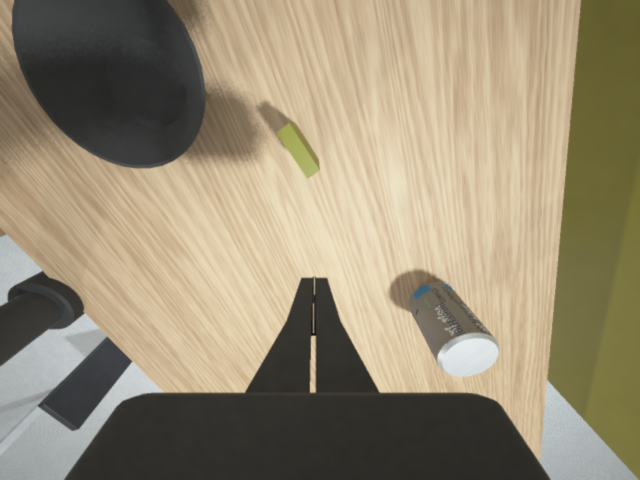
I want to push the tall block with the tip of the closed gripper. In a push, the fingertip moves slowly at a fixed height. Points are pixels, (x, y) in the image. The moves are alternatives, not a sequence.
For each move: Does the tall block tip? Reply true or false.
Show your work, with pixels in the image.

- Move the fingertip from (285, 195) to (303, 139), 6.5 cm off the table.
Center of mass: (301, 148)
The push is 6.5 cm up, and the edge of the base is 0.8 cm past the center of mass.
Tipping takes table friction over about 0.1, and most tables have more.
Answer: true

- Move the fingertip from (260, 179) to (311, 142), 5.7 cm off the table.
Center of mass: (301, 148)
The push is 5.7 cm up, and the edge of the base is 0.7 cm past the center of mass.
Tipping takes table friction over about 0.1, and most tables have more.
Answer: true
